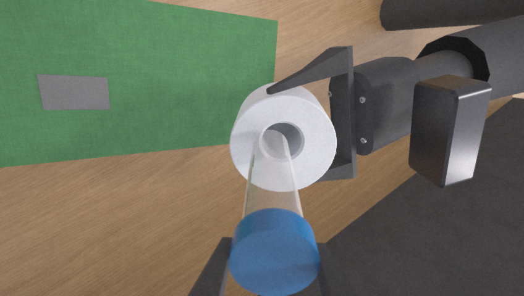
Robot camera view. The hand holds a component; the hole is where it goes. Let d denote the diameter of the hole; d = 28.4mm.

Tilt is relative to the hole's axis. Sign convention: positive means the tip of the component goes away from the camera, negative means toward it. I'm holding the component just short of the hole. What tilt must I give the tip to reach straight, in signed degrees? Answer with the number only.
-3
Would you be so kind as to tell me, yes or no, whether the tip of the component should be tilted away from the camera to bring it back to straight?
No
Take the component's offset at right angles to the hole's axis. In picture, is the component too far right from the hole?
No
